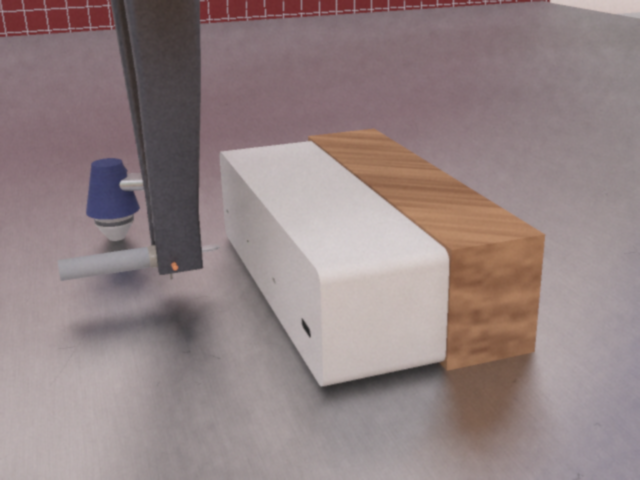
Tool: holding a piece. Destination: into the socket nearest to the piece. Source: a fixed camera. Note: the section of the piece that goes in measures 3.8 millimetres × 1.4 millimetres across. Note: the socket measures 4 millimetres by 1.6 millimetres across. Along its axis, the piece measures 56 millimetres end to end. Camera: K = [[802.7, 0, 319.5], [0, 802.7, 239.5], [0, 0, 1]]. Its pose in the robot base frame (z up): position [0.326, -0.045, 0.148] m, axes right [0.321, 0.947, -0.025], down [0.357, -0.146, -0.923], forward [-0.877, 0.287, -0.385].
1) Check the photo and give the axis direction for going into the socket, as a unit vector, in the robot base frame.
[0.00, 1.00, 0.00]
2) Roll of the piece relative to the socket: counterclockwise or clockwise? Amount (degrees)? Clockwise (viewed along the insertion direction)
Unclear from this view: somewhere between 30.0° clockwise and 15.0° counterclockwise. A closer look or another angle would help.
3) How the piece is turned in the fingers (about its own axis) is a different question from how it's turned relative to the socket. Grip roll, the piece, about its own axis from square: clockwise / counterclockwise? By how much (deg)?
Unclear from this view: probably between 12.0° clockwise and 33.0° counterclockwise. A closer look or another angle would help.
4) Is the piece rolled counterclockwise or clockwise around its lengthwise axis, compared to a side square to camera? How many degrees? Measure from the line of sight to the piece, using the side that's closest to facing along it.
Unclear from this view: probably between 41.0° clockwise and 4.0° counterclockwise. I'd look again from closer, or from another side.
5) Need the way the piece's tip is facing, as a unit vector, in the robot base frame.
[0.00, 1.00, 0.00]
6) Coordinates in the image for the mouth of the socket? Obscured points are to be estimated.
[248, 242]
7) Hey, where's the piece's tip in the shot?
[219, 246]
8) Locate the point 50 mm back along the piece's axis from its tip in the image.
[77, 267]
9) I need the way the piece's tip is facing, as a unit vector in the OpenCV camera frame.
[0.95, -0.15, 0.29]
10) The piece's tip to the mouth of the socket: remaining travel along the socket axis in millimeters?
11 mm
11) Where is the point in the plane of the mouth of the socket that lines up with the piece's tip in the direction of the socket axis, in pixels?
[248, 242]
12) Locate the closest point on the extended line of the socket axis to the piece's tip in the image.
[219, 246]
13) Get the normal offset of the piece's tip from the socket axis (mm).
0 mm
